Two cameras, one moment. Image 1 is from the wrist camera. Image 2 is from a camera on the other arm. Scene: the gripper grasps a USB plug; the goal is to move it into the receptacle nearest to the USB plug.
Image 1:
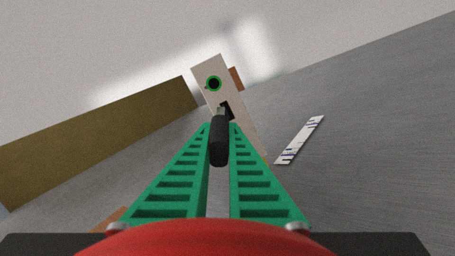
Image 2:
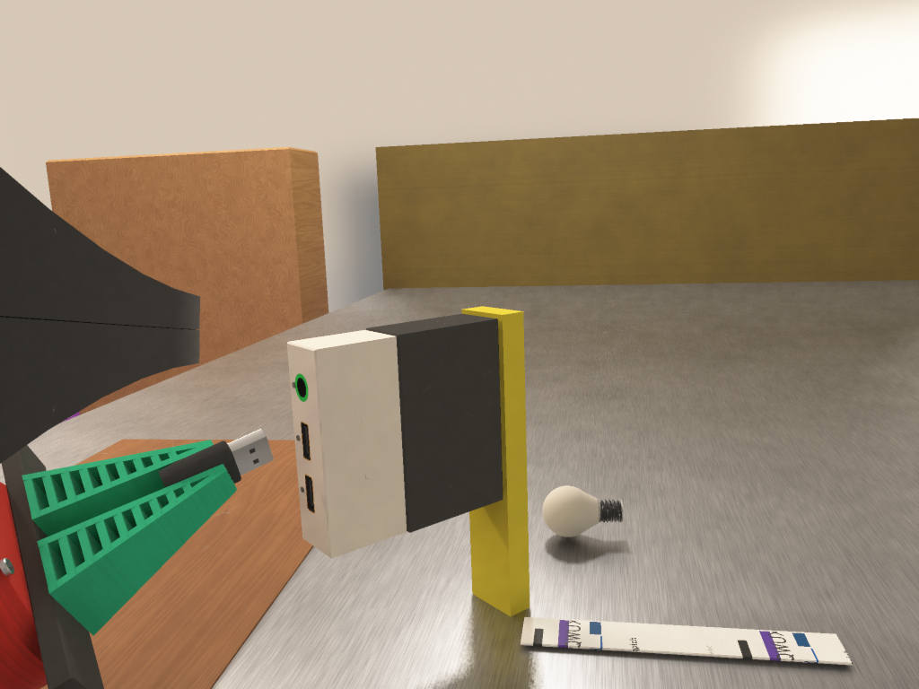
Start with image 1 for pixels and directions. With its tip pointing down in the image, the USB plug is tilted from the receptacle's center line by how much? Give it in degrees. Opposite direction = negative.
-19
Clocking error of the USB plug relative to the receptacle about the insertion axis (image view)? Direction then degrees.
CW 25 deg
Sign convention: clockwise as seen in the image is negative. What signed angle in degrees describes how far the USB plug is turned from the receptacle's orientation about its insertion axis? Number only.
-25
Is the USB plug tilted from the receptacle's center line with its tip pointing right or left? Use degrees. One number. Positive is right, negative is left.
+3
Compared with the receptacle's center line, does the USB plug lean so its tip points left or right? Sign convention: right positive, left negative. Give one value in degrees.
+3
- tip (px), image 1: [220, 116]
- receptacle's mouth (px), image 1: [227, 111]
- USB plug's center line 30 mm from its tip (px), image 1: [219, 149]
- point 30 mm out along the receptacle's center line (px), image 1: [230, 119]
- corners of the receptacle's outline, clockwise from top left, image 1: [219, 103], [226, 100], [235, 118], [227, 121]
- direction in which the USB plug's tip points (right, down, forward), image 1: [-0.01, -0.53, 0.85]
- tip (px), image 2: [268, 444]
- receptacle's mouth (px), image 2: [305, 441]
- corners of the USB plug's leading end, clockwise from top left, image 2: [261, 428], [266, 436], [274, 460], [269, 451]
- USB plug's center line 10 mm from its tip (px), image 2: [239, 457]
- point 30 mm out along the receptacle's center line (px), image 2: [218, 462]
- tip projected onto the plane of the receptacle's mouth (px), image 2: [299, 436]
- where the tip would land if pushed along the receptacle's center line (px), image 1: [220, 113]
